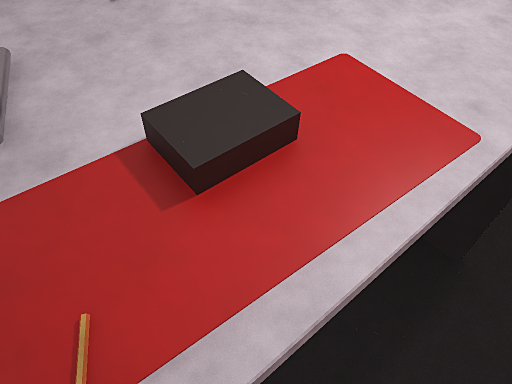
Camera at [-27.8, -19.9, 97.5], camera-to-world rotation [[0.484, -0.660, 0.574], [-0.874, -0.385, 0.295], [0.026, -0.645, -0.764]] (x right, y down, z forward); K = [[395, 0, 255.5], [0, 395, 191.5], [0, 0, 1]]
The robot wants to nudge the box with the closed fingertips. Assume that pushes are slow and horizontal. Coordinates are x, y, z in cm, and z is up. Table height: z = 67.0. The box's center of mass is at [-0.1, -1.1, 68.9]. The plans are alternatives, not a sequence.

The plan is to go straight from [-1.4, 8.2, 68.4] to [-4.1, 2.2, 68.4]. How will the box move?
It slides, and turns counterclockwise by about 25° (seen from above).

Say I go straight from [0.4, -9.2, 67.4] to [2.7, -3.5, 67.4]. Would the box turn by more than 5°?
Yes.

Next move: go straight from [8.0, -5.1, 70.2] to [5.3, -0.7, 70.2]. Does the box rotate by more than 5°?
Yes

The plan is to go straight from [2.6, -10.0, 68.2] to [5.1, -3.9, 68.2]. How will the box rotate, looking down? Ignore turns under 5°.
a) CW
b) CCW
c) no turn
b

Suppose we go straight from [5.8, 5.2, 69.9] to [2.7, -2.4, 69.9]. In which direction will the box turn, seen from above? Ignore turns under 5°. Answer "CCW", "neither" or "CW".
CW

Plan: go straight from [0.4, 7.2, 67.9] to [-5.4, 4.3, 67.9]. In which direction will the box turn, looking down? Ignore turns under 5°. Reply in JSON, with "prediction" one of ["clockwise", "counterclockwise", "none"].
{"prediction": "counterclockwise"}

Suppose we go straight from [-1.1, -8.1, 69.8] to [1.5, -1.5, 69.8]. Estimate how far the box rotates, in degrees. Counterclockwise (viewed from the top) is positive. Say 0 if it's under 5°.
18

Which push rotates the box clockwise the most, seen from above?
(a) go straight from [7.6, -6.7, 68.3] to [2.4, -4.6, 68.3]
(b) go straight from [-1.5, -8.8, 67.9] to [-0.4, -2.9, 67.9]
(a)
